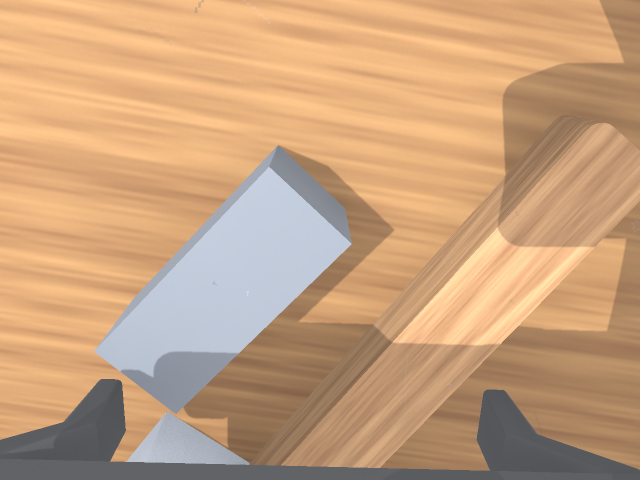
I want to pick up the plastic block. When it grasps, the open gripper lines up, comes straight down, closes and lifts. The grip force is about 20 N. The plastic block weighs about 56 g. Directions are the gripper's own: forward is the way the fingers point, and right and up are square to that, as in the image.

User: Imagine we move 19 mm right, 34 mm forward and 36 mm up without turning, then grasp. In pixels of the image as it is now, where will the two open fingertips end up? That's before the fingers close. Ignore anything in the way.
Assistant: (219, 231) and (528, 241)

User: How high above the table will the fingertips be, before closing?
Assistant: 8 mm

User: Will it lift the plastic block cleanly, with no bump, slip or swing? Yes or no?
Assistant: No

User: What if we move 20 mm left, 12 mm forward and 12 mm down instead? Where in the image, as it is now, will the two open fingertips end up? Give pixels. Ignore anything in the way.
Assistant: (69, 416) and (393, 425)

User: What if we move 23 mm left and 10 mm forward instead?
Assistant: (48, 384) and (385, 393)

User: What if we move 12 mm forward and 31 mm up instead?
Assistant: (131, 275) and (481, 286)

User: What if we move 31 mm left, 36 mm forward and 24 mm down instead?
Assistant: (69, 403) and (346, 411)
